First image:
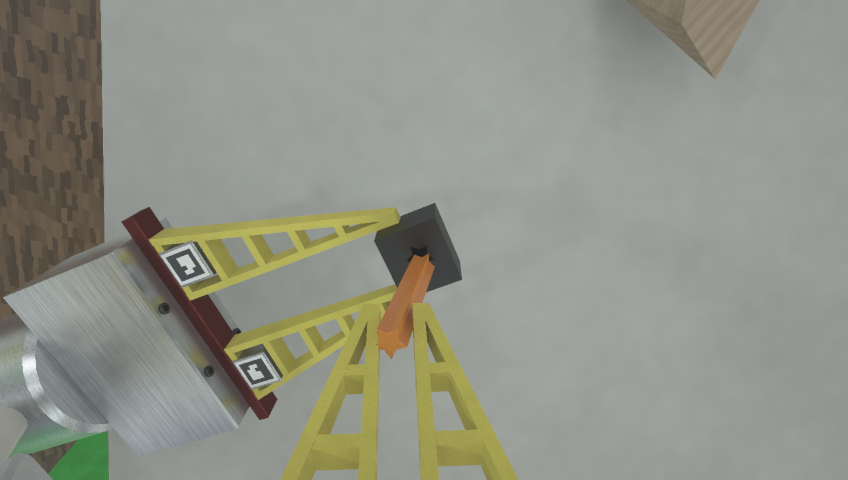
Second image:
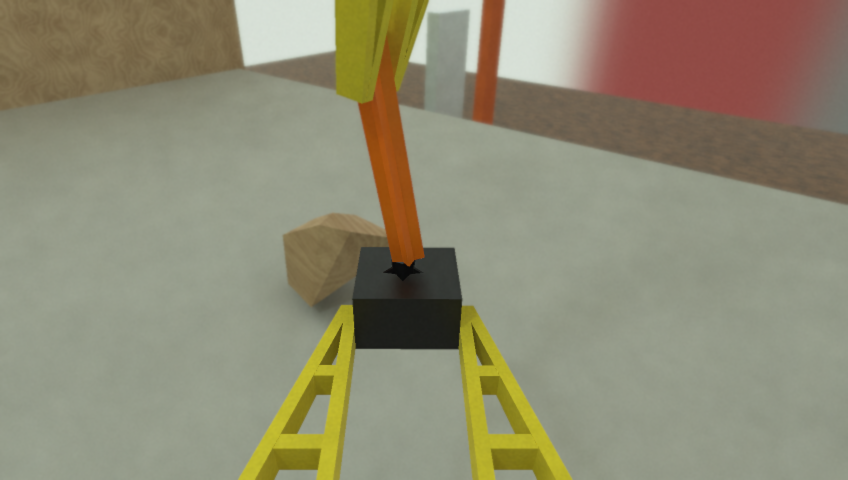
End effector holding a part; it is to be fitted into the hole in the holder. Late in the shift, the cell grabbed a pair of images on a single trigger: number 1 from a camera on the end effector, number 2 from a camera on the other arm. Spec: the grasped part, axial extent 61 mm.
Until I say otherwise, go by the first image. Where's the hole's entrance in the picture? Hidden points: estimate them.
(419,257)
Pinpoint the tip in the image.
(422,263)
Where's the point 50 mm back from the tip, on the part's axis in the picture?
(397,322)
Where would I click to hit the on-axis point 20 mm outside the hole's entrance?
(418,282)
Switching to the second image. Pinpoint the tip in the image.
(408,257)
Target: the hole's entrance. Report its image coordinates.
(403,268)
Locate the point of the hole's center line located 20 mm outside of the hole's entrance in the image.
(403,202)
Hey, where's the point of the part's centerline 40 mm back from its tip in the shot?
(380,112)
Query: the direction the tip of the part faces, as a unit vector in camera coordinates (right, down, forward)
[0.15, 0.82, 0.55]
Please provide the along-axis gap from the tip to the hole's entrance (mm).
3 mm
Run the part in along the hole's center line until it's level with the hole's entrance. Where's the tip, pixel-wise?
(408,267)
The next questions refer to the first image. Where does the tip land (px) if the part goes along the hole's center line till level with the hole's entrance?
(422,259)
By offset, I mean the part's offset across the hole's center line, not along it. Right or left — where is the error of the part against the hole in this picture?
Right
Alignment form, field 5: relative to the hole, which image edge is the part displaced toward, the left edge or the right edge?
Right edge
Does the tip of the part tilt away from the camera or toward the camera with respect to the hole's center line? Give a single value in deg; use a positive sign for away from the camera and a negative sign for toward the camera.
7
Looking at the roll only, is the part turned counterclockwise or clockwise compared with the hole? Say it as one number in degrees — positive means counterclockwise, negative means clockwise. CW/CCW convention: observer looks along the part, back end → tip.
2
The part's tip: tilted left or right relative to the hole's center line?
right
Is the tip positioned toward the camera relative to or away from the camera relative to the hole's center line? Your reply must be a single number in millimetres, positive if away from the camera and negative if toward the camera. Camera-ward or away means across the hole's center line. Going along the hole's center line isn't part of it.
1
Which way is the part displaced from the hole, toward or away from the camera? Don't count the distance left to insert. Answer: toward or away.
away
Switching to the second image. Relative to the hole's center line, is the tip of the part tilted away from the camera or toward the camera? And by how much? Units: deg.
away, 3°
